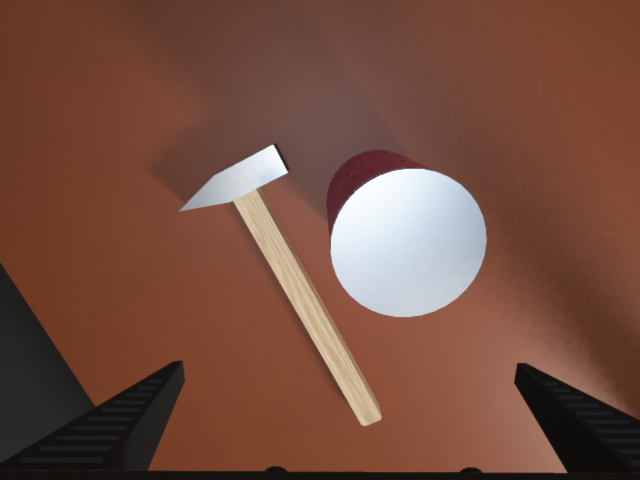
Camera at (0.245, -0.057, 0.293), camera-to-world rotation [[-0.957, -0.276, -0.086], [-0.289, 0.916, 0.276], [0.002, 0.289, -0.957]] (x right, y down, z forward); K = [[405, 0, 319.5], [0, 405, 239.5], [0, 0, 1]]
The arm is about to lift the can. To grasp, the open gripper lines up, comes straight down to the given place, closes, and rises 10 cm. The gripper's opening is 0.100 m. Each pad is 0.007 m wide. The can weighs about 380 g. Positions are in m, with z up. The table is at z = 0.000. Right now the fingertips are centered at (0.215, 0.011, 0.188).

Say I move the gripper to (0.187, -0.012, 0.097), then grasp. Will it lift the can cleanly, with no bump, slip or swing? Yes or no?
Yes
